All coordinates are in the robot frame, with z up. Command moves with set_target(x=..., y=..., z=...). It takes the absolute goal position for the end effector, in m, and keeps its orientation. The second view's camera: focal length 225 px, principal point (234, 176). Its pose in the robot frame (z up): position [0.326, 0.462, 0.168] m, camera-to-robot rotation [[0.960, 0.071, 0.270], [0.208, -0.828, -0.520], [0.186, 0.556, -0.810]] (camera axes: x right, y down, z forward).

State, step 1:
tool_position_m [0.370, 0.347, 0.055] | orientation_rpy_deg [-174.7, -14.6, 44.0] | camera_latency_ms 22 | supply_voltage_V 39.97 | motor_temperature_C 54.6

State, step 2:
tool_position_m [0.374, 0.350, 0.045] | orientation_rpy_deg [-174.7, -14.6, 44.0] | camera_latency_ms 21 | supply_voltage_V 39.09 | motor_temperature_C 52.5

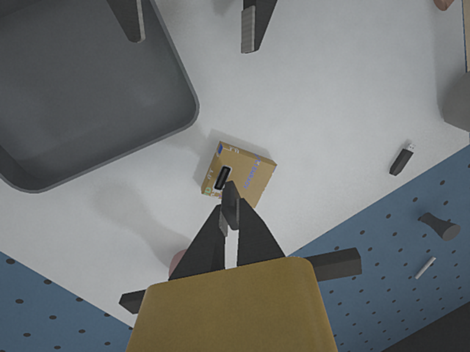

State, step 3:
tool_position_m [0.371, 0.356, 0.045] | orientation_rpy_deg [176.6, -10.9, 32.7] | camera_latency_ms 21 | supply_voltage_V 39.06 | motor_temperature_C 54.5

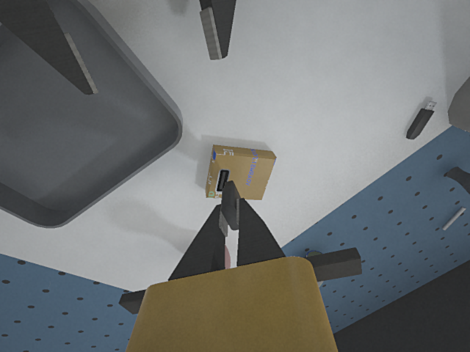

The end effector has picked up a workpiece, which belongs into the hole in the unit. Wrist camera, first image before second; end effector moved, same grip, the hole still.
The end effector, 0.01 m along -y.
set_target(x=0.371, y=0.346, z=0.045)
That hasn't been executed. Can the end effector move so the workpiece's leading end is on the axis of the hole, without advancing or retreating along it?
set_target(x=0.364, y=0.356, z=0.045)
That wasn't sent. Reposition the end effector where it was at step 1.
set_target(x=0.370, y=0.347, z=0.055)
